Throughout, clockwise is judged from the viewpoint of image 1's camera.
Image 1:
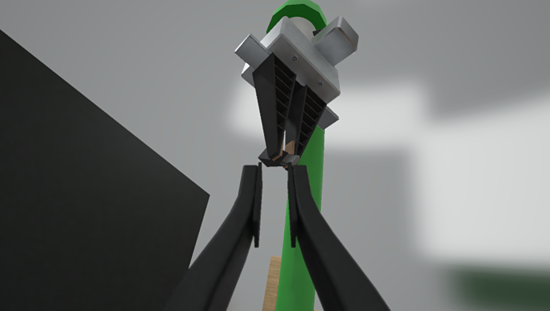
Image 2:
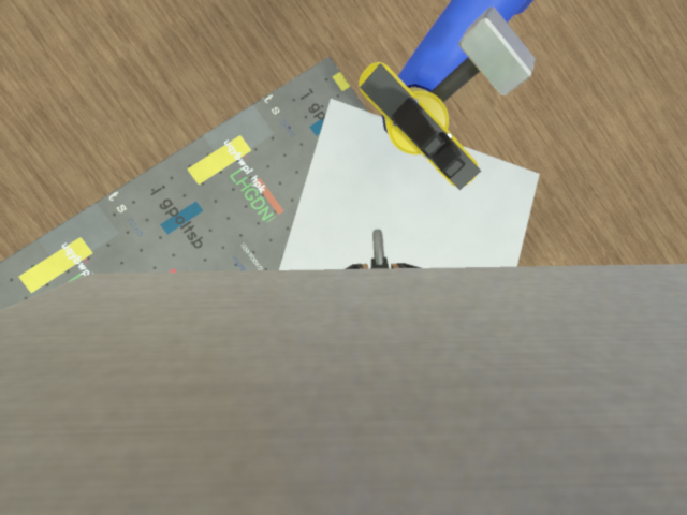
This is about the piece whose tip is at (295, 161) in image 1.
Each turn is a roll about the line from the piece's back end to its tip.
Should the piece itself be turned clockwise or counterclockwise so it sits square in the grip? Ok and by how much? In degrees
9 degrees counterclockwise
